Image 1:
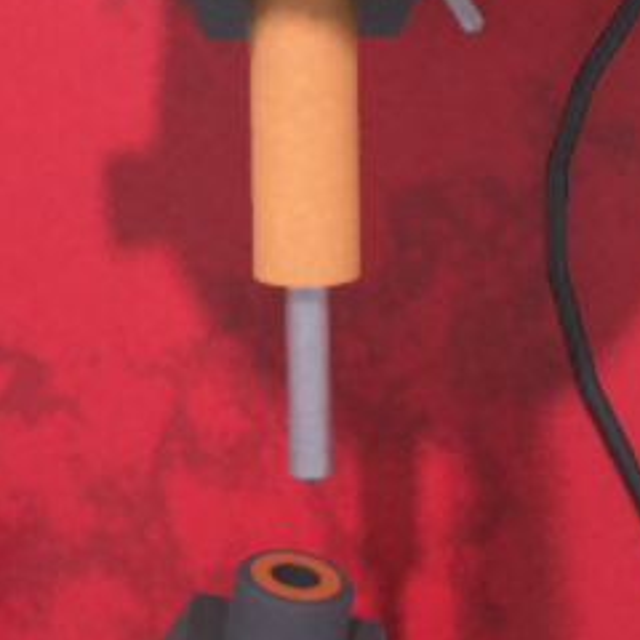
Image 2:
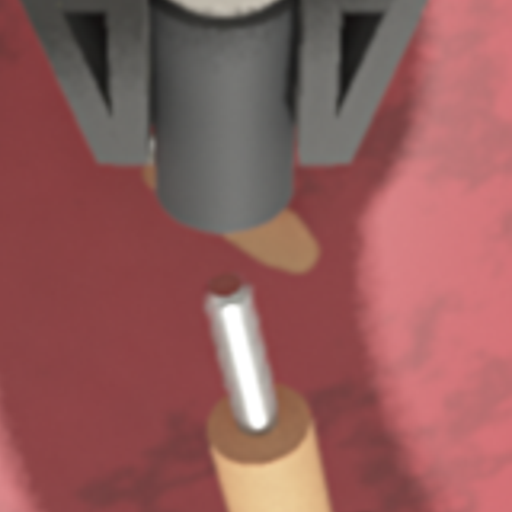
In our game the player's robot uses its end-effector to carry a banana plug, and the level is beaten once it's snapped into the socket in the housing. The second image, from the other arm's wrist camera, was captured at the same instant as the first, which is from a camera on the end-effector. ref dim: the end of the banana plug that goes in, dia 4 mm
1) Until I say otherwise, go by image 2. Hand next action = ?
Swing the banana plug's tail end 9.8° left, pivoting on its leading end. Shift the banana plug 1.1 mm away from the camera. Then guide it straight in.
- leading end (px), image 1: [310, 477]
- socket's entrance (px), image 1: [295, 576]
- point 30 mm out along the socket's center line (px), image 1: [346, 246]
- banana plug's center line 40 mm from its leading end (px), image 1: [302, 25]
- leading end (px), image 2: [225, 285]
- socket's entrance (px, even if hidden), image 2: [223, 190]
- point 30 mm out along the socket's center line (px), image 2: [223, 434]
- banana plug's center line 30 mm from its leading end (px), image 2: [278, 502]
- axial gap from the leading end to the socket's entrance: 9.5 mm
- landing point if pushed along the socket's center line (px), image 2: [225, 199]
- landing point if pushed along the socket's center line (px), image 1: [294, 582]
